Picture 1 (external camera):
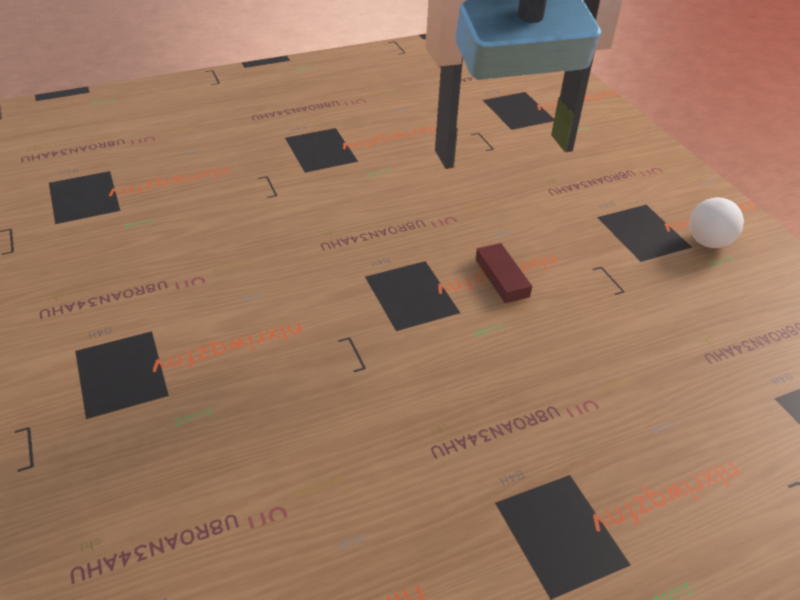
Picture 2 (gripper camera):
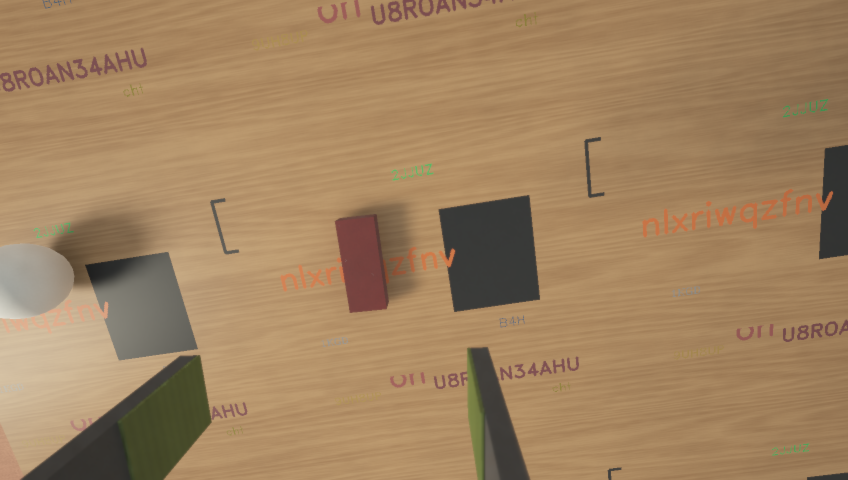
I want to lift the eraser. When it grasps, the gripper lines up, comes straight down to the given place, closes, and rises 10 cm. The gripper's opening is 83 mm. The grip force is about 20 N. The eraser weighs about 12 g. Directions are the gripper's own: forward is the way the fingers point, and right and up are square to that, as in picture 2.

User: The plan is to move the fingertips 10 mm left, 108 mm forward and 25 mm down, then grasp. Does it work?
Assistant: Yes.

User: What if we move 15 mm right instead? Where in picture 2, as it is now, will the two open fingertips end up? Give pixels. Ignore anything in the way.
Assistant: (253, 387) and (515, 381)

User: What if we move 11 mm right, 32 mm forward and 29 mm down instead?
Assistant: (288, 404) and (487, 399)

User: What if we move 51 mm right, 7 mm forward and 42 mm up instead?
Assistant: (362, 251) and (630, 242)

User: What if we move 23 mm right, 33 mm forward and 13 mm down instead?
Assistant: (312, 368) and (515, 363)

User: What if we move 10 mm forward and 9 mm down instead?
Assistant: (227, 394) and (464, 388)

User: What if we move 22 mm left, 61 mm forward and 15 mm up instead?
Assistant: (231, 284) and (406, 278)
